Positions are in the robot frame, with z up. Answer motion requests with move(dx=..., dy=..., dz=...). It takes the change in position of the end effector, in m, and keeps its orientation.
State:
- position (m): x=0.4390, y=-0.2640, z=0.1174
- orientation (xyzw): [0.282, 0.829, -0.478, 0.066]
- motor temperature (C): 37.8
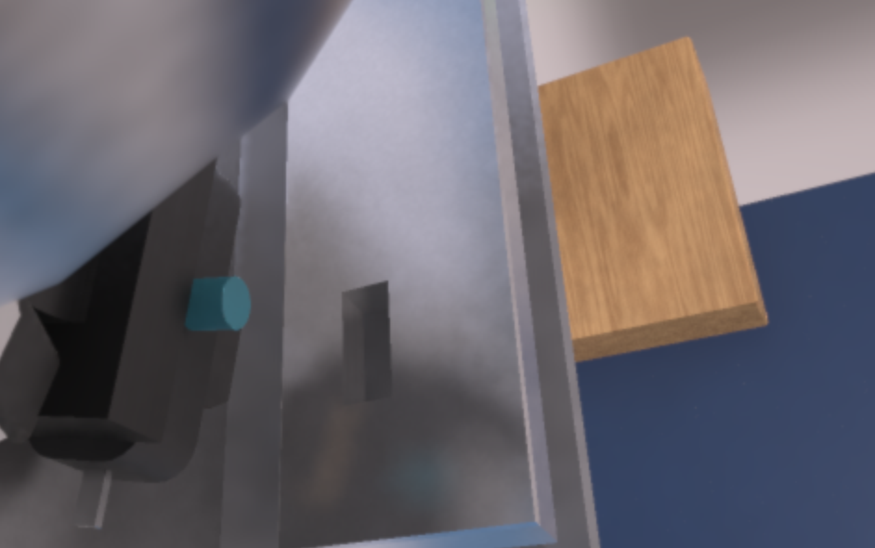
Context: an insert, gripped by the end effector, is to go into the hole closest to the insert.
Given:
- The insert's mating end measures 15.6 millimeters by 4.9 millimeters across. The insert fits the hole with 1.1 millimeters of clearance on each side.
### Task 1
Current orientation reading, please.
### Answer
[0.282, 0.829, -0.478, 0.066]
